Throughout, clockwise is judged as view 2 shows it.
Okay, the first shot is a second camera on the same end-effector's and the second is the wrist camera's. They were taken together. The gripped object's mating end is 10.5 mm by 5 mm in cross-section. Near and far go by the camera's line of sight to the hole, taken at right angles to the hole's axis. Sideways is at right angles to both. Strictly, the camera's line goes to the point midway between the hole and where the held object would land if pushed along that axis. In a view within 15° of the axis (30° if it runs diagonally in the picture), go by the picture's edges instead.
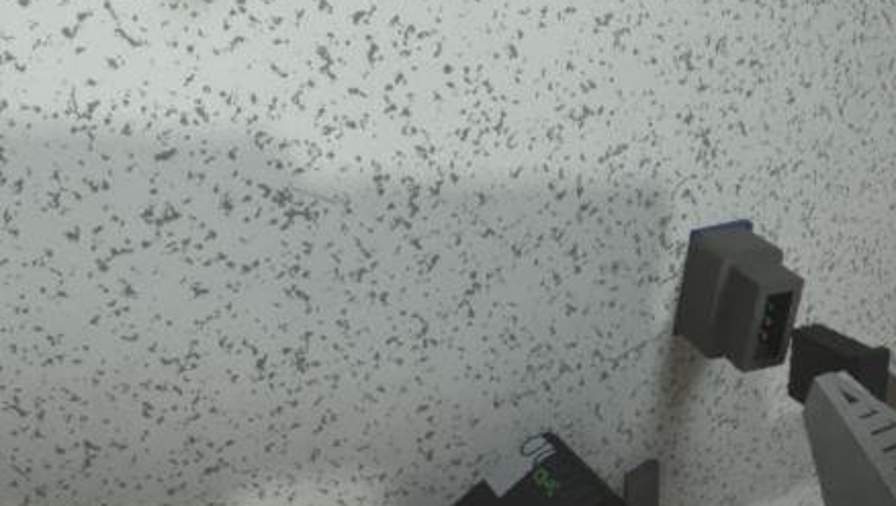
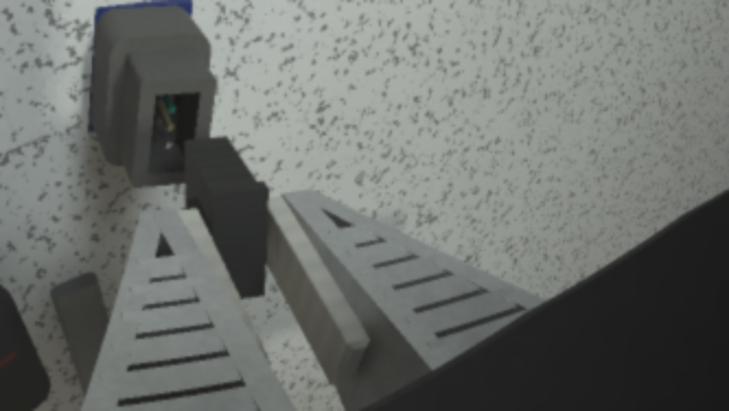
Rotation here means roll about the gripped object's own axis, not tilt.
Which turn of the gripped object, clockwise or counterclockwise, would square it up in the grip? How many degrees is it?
4° clockwise
